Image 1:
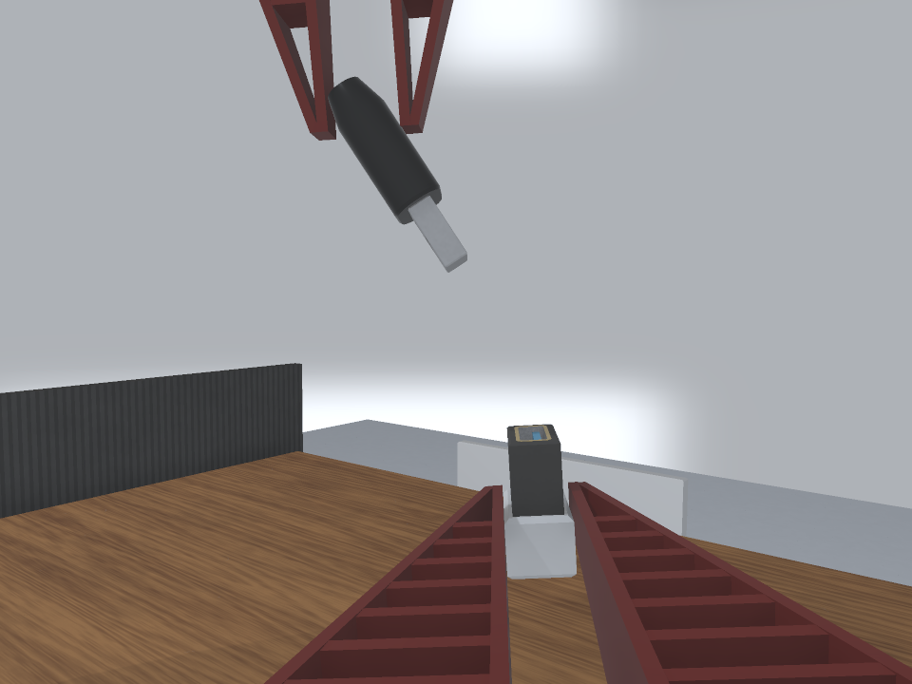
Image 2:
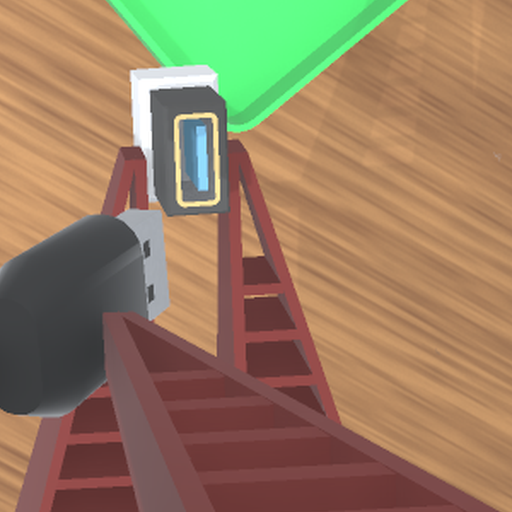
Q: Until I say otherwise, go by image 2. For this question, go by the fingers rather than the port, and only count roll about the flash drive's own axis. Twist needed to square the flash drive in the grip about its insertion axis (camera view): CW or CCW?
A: CW
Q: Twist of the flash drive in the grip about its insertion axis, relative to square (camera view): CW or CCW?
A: CCW
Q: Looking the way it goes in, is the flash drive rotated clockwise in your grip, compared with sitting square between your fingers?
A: No
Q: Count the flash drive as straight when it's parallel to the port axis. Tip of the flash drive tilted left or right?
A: Right
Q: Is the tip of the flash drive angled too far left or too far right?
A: Too far right
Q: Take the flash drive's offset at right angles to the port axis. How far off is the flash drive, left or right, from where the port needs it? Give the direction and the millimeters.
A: 11 mm left
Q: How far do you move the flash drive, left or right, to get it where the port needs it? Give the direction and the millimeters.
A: 11 mm right
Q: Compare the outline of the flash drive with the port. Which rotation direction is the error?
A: Counterclockwise
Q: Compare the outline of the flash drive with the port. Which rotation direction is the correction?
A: Clockwise
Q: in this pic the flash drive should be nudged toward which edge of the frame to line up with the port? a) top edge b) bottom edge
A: a
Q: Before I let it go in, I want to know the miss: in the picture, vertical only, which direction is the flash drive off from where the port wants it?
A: Down
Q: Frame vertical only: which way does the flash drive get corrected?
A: Toward the top
